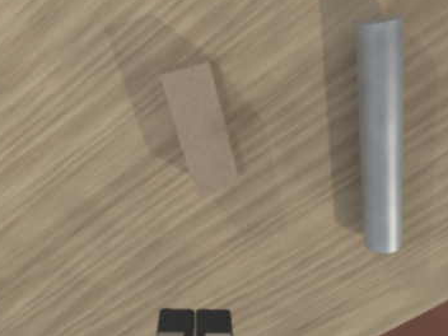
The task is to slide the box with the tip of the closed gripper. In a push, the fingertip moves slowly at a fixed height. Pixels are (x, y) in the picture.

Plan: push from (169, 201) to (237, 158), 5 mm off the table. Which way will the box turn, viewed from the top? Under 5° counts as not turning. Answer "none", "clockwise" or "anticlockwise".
anticlockwise
